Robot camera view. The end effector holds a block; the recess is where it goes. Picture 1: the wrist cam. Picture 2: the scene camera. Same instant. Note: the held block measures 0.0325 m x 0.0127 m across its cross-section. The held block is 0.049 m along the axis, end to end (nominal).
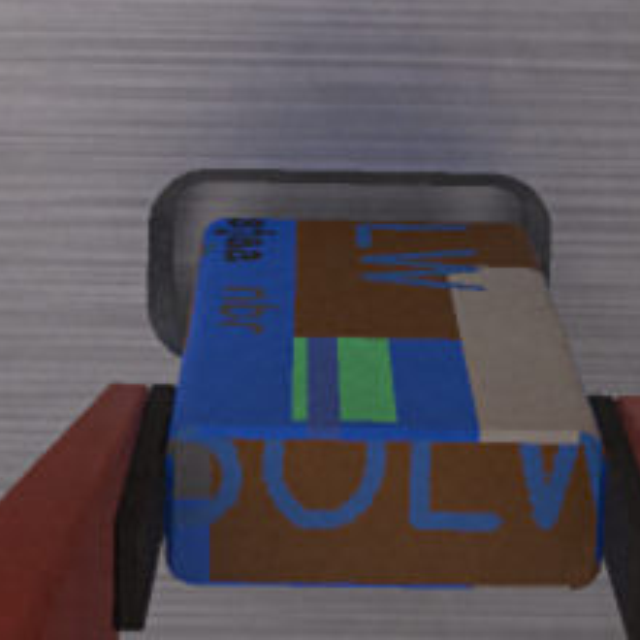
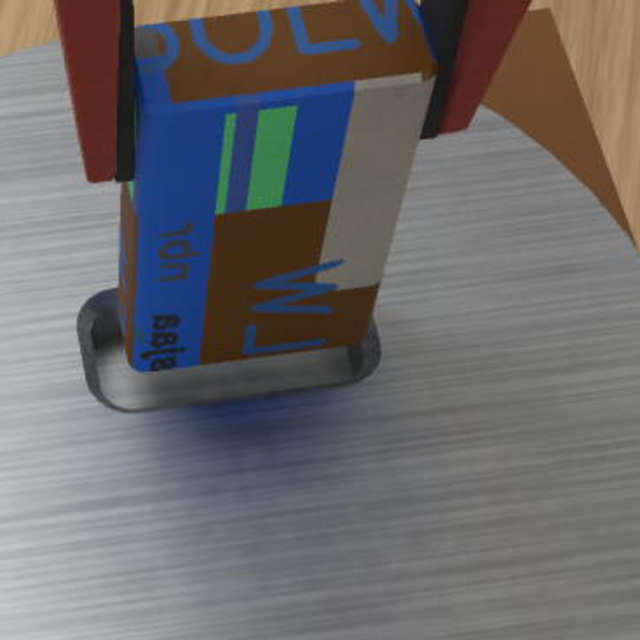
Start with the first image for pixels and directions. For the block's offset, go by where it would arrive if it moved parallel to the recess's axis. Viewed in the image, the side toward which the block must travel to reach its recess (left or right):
Left

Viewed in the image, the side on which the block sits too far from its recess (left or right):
Right

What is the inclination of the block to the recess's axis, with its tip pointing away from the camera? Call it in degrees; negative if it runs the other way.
0
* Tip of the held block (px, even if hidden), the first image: [365, 279]
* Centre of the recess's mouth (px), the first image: [349, 269]
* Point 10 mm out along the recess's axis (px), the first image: [352, 305]
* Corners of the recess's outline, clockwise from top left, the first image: [168, 186], [533, 193], [526, 350], [166, 345]
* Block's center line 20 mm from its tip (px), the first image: [372, 359]
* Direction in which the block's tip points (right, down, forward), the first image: [-0.02, -0.18, 0.98]
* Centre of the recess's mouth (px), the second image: [228, 336]
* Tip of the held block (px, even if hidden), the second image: [241, 322]
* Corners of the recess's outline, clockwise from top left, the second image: [86, 303], [345, 270], [372, 369], [105, 404]
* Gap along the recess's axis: 2.7 mm
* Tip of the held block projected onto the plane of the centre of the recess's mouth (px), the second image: [239, 334]
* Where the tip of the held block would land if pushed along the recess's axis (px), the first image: [364, 270]

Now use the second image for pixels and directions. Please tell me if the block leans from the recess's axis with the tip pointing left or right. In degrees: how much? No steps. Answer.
0°
